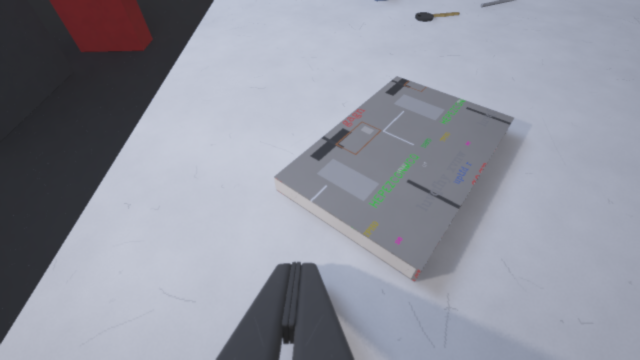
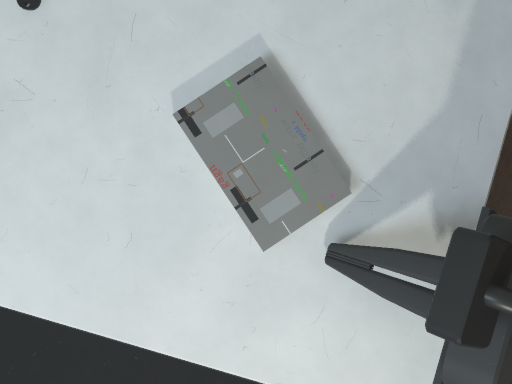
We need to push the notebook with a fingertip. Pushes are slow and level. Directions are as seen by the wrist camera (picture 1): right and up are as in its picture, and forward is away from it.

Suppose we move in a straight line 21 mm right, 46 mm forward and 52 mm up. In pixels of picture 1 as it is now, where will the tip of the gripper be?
(337, 157)

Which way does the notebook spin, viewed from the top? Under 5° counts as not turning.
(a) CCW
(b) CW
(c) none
b

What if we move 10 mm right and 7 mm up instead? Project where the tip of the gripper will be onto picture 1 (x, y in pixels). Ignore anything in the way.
(320, 252)

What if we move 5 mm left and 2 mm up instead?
(284, 264)
